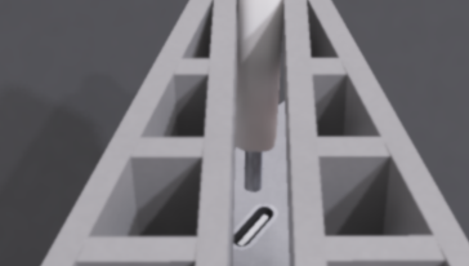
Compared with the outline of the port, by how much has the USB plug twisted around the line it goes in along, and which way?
Anticlockwise, 35°.

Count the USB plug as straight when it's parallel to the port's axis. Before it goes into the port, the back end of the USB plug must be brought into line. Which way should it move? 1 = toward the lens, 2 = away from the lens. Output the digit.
1

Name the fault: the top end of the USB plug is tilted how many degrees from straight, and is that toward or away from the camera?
14 degrees away from the camera

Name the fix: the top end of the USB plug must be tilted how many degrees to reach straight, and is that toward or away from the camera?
14 degrees toward the camera

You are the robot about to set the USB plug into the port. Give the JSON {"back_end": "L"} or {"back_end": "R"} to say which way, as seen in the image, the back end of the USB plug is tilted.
{"back_end": "R"}

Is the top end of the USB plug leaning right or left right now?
Right
